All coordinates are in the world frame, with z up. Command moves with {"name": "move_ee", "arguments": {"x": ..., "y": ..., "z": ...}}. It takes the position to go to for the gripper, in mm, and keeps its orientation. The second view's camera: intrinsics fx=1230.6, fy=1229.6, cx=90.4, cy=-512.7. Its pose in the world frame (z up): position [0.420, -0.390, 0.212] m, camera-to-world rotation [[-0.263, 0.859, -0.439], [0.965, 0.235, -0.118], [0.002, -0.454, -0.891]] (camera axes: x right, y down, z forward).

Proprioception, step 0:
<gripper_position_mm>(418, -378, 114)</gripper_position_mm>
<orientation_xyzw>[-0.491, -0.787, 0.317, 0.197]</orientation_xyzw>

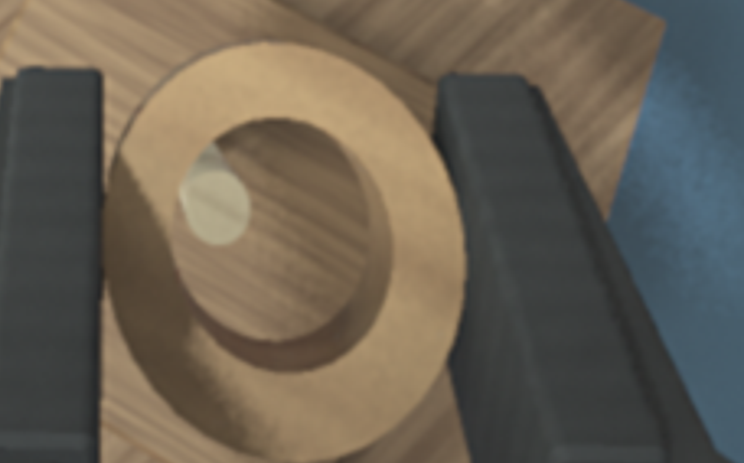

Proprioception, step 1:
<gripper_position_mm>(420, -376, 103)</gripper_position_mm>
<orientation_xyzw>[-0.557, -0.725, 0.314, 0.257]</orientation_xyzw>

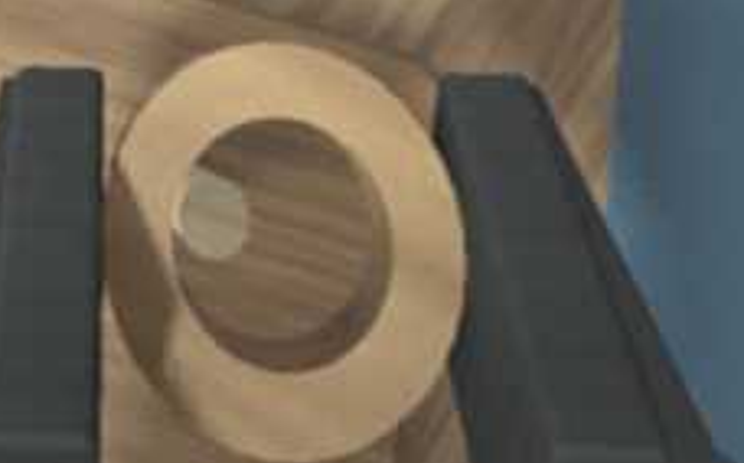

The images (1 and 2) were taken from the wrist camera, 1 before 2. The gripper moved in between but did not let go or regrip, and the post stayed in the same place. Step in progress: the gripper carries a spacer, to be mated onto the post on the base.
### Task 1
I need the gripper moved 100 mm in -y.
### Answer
{"name": "move_ee", "arguments": {"x": 420, "y": -476, "z": 103}}

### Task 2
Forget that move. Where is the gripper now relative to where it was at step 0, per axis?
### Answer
(2, 2, -11)
